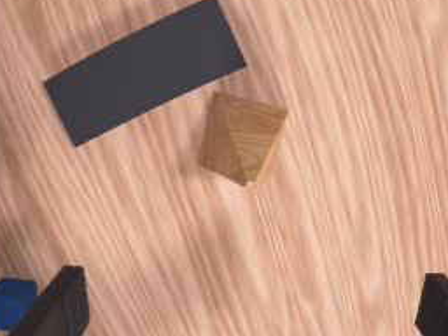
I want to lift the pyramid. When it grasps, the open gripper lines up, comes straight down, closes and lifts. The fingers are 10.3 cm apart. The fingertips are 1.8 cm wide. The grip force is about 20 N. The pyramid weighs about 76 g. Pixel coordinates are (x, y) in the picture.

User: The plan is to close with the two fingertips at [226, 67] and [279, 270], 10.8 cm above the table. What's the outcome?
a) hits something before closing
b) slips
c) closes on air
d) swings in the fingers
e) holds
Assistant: e
